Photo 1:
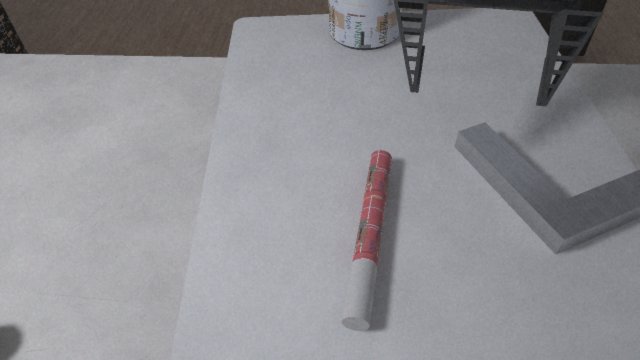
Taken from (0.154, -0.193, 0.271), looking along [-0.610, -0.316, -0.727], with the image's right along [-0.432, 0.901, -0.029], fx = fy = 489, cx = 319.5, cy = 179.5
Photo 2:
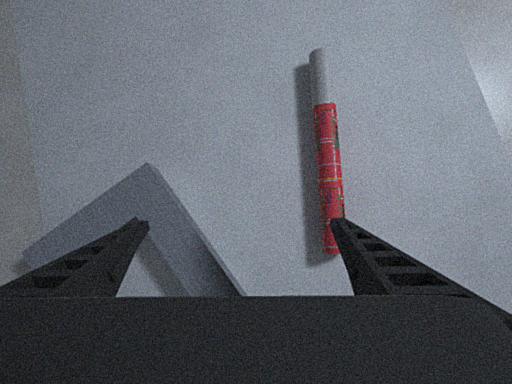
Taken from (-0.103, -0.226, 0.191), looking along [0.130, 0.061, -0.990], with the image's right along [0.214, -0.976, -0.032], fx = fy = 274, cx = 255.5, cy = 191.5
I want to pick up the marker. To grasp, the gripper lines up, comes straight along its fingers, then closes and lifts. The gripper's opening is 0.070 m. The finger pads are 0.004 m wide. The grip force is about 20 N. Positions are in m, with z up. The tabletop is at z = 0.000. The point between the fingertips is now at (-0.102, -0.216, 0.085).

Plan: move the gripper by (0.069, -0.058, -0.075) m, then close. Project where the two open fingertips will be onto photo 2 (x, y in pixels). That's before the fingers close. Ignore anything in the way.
(303, 145) and (407, 143)

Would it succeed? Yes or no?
Yes
